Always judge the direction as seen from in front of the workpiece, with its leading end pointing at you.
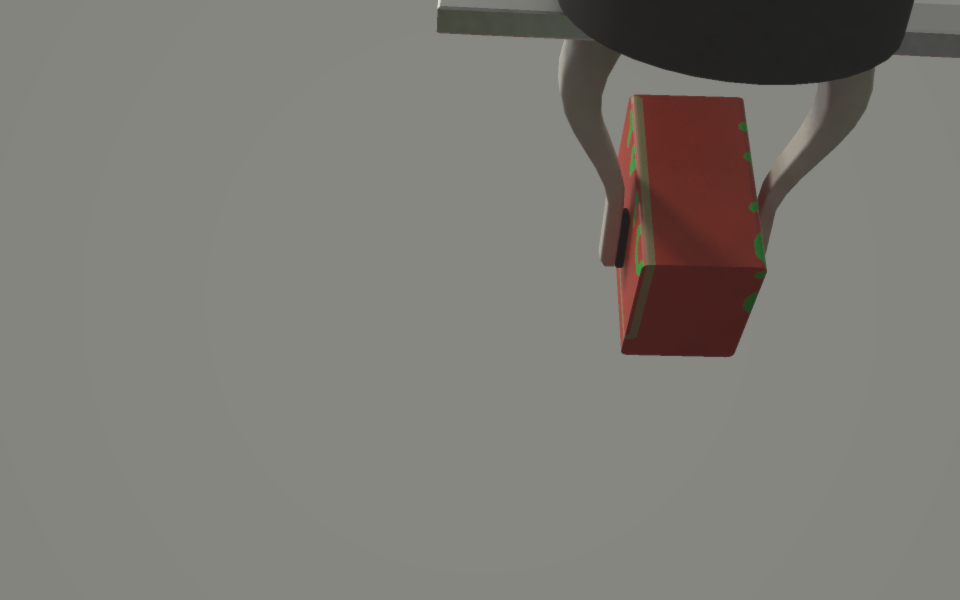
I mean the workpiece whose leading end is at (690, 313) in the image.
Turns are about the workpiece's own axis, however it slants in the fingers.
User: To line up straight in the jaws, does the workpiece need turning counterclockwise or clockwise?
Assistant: Clockwise
